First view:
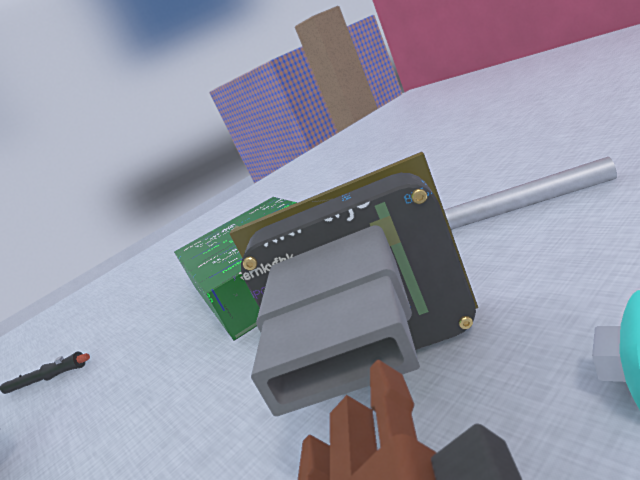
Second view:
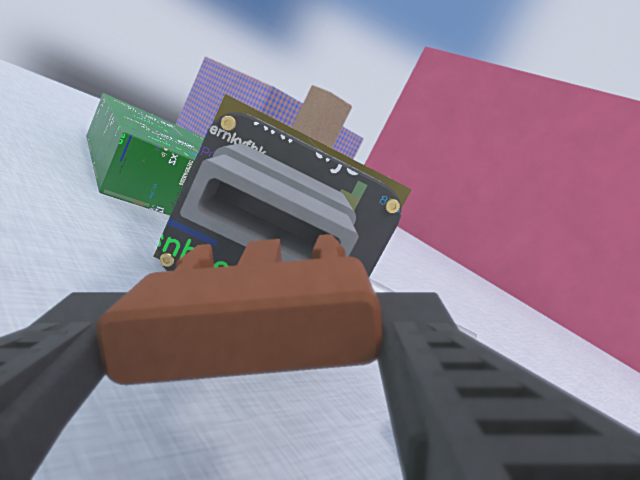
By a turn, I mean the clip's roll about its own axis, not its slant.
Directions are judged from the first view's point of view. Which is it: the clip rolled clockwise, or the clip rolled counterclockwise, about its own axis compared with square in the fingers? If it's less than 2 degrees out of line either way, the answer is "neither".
counterclockwise
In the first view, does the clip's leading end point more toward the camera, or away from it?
away
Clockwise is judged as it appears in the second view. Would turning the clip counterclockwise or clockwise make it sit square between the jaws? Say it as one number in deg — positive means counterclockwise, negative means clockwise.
-4
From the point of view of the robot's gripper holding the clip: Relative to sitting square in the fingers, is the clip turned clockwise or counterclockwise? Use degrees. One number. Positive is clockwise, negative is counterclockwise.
-4
